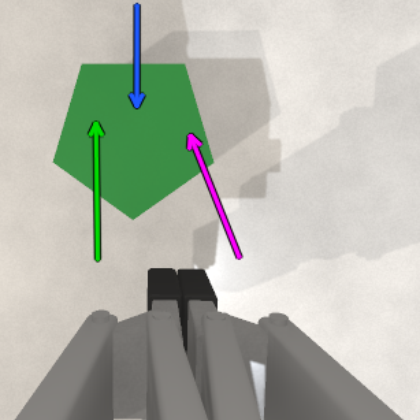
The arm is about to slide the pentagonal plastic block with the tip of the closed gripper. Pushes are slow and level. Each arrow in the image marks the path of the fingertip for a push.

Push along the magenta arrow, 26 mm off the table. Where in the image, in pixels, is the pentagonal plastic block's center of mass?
(135, 137)

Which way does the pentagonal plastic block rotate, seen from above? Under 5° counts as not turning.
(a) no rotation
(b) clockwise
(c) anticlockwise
c
